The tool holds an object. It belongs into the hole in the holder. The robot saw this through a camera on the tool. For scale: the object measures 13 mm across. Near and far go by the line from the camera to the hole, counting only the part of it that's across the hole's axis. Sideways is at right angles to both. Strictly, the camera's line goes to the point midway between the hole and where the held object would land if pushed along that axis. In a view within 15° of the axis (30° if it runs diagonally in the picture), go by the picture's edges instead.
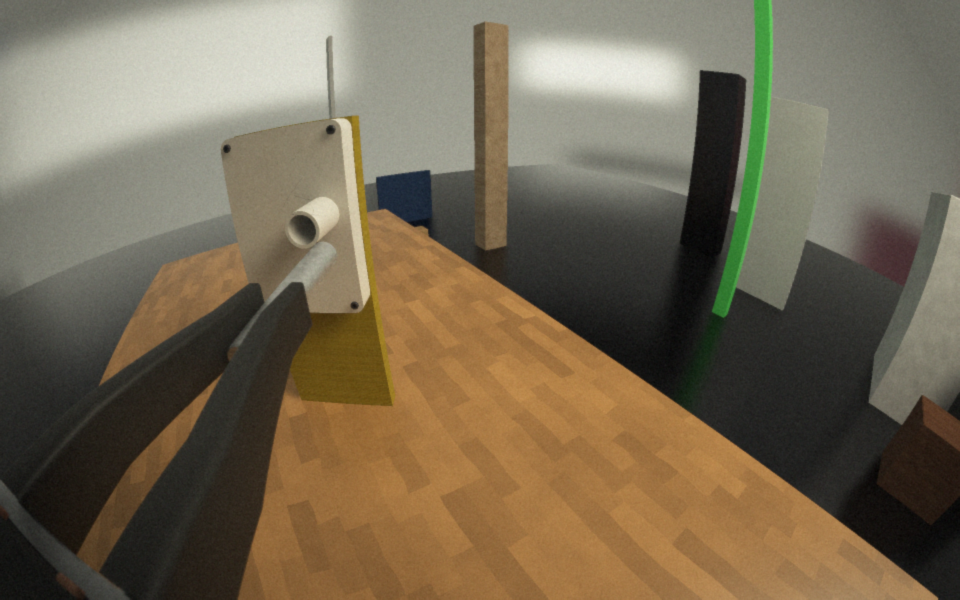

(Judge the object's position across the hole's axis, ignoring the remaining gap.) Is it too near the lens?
Yes
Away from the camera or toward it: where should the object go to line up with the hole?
Away from it
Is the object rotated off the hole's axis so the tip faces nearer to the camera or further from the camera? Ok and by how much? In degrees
2° nearer
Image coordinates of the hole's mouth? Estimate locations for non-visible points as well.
(301, 230)
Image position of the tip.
(324, 254)
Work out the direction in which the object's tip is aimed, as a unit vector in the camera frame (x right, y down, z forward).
[0.00, -0.53, 0.85]
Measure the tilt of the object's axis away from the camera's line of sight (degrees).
34
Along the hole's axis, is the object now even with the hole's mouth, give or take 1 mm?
No
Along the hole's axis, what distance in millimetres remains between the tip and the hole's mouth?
5 mm
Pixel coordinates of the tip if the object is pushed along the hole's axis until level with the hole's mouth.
(328, 250)
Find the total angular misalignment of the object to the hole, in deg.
3
